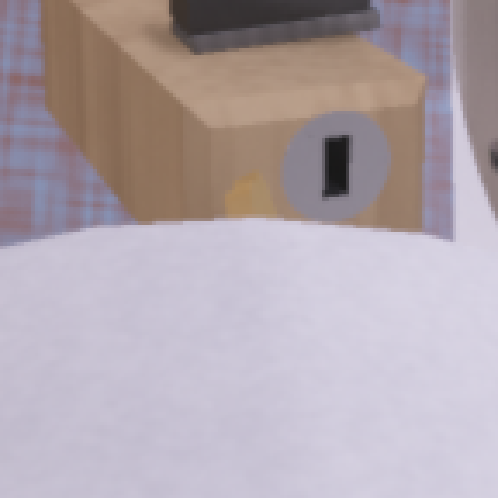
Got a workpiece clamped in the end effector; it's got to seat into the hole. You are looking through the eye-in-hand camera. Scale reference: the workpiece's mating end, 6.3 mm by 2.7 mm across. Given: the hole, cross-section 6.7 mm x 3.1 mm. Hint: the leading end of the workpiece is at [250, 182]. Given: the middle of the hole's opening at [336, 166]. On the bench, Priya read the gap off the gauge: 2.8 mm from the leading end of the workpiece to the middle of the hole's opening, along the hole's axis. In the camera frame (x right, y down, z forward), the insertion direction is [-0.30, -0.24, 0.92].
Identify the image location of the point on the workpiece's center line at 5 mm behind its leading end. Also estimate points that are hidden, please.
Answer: [250, 205]
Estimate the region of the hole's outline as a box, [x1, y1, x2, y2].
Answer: [322, 134, 350, 198]
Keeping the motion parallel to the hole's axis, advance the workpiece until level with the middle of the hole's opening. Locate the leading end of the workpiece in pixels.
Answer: [241, 173]
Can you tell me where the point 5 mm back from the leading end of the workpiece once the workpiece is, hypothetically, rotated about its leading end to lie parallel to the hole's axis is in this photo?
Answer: [268, 200]
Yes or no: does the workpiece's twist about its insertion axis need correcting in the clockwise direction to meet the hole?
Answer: Yes
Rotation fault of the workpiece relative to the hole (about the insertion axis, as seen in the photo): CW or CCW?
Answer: CCW
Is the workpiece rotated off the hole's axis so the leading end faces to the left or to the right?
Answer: Right
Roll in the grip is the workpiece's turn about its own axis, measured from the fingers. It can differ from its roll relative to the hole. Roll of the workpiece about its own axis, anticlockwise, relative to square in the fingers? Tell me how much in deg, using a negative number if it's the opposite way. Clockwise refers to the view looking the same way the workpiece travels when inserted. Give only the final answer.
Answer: +28.5
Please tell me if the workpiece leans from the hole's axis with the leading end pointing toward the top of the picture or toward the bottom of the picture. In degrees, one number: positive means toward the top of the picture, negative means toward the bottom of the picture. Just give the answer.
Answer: +5.3
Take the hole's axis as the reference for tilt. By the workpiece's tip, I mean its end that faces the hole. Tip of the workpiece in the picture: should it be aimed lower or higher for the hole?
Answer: lower
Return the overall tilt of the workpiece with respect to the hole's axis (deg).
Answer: 21.7 degrees
